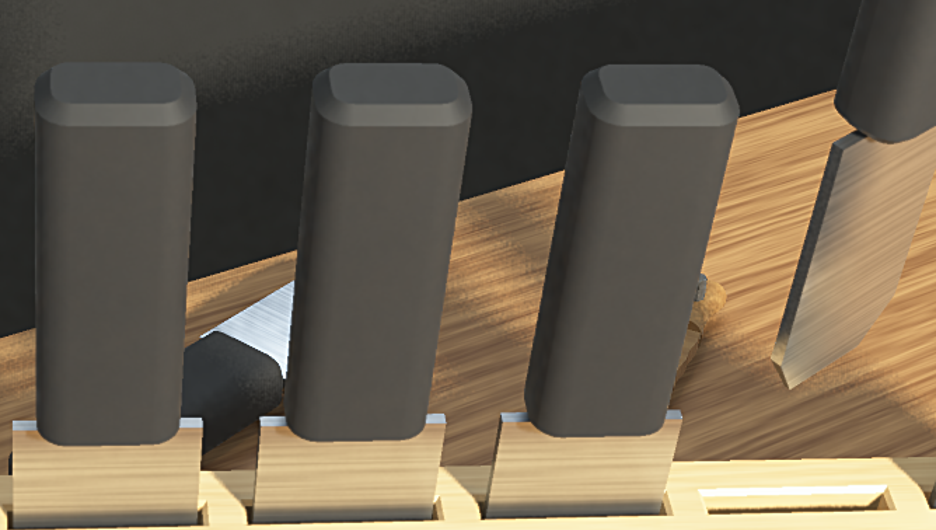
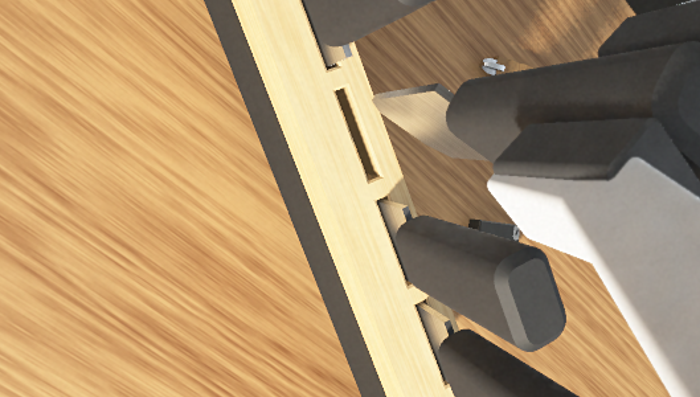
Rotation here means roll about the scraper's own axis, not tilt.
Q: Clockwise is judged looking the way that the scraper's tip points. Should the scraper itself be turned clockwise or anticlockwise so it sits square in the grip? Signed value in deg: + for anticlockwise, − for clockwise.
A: -15
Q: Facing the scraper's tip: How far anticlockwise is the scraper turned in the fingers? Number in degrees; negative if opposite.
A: -15
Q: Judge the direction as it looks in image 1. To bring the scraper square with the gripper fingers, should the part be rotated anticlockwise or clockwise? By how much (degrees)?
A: clockwise, 15 degrees
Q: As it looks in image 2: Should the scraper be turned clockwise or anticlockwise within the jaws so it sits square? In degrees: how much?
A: clockwise, 15 degrees
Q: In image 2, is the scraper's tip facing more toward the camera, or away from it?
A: away
